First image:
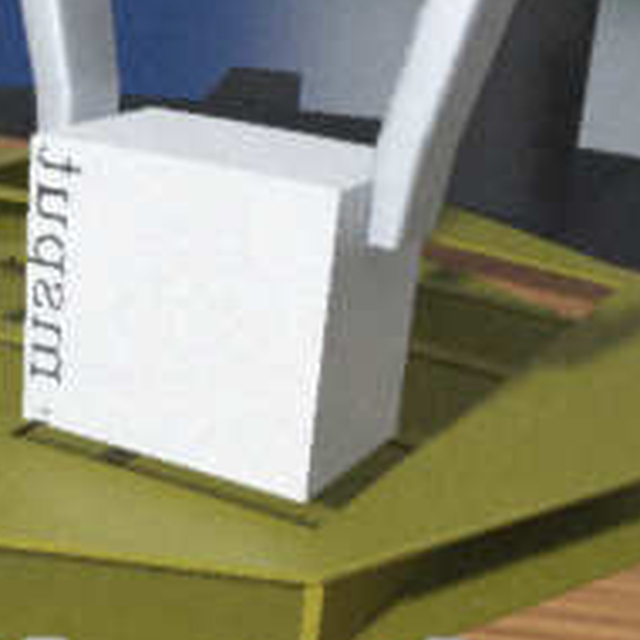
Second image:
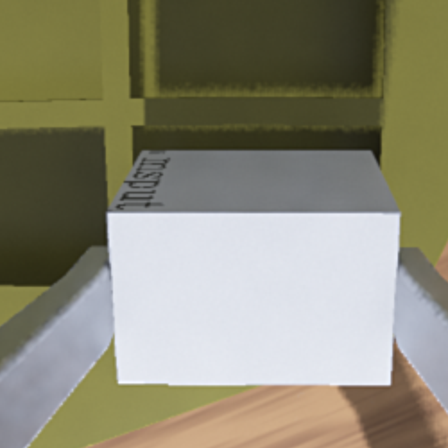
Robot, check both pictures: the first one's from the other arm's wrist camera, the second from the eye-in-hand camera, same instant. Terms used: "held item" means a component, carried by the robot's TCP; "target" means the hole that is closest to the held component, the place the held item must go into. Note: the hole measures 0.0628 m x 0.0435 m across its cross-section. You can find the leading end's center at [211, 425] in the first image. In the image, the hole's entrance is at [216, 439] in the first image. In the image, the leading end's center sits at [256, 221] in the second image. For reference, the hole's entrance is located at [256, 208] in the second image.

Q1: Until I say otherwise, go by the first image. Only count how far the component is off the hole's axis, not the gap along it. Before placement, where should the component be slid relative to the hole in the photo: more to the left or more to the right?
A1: It should be slid more to the right.

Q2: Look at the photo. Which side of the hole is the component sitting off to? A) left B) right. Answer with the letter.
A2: A

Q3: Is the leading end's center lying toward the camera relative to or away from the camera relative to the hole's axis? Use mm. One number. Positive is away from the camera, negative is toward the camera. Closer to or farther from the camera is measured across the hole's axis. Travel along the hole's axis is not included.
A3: -2.2

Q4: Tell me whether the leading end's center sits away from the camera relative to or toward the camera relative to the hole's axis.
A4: toward
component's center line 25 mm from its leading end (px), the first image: [222, 294]
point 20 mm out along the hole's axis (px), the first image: [224, 337]
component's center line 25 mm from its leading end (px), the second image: [255, 255]
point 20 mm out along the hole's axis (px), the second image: [255, 233]
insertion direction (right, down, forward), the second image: [0.00, -0.36, 0.93]
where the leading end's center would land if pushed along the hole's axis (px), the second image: [256, 217]
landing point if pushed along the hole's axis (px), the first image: [210, 443]
